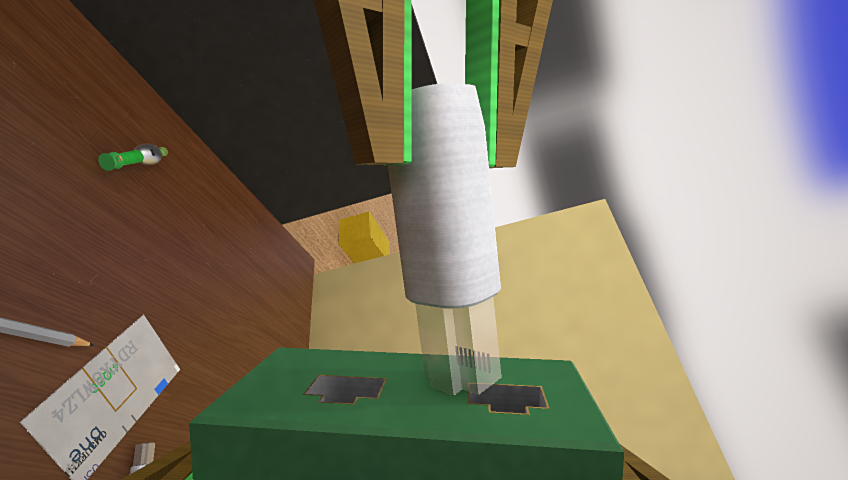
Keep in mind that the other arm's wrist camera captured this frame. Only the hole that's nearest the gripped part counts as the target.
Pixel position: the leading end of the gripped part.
[462, 378]
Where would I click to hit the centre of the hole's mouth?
[506, 395]
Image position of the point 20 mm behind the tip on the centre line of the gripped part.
[449, 266]
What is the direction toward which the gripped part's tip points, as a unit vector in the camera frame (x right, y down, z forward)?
[0.12, 0.98, 0.15]
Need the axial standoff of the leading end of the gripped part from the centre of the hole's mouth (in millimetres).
1
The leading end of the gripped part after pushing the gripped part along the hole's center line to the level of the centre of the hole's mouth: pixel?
[462, 385]
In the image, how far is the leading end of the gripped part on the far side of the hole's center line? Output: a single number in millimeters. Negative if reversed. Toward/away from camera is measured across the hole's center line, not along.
2
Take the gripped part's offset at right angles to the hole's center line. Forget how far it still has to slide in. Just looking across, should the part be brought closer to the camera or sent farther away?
closer
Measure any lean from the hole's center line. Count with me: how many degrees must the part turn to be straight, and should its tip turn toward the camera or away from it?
2.9 degrees, toward the camera.
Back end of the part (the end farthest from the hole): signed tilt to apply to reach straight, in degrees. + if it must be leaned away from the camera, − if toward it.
2.9°
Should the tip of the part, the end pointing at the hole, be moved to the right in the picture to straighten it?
No
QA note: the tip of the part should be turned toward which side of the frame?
Left
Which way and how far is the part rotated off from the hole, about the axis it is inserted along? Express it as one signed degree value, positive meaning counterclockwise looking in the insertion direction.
-36.9°
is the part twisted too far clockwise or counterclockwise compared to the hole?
clockwise
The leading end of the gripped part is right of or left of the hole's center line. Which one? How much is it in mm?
7 mm left
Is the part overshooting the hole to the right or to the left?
left
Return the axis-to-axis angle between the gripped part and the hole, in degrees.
7.4
